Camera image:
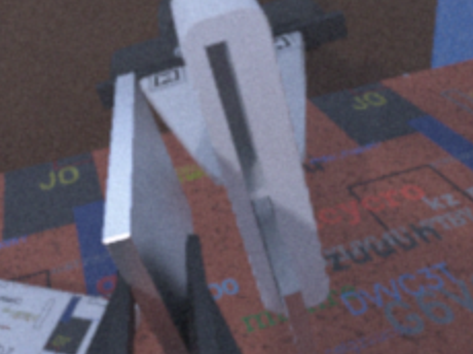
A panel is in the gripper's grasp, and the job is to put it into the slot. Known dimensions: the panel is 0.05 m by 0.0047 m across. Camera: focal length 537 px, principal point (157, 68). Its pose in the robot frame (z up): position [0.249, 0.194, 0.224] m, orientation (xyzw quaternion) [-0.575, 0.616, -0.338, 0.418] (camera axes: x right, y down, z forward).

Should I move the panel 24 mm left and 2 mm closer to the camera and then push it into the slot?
Not yet. That move goes the wrong way. Swing the panel's back end 2.1° right, pivoting on its leading end. Move the panel 24 mm right and 2 mm closer to the camera. Then push it straight in.

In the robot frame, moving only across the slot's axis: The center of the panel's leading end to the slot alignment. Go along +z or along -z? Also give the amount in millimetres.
4 mm +z

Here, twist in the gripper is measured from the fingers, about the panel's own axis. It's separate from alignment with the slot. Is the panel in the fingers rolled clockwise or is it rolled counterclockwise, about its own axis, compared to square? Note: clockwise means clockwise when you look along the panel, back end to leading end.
counterclockwise

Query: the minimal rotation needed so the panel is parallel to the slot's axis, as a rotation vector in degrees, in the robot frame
[0, 1, 2]

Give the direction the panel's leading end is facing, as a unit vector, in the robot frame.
[1.00, 0.03, 0.06]

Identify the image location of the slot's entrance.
(238, 122)

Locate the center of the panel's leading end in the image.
(156, 147)

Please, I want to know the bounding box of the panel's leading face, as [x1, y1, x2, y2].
[117, 72, 190, 211]

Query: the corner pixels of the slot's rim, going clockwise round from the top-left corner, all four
(203, 46), (226, 39), (267, 187), (247, 192)

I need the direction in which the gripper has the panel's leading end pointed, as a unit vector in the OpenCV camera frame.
[-0.02, -0.48, 0.88]

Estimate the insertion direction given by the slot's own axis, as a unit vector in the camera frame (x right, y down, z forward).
[-0.06, -0.46, 0.89]

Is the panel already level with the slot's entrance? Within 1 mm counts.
yes

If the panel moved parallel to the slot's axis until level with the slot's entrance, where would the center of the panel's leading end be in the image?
(156, 146)
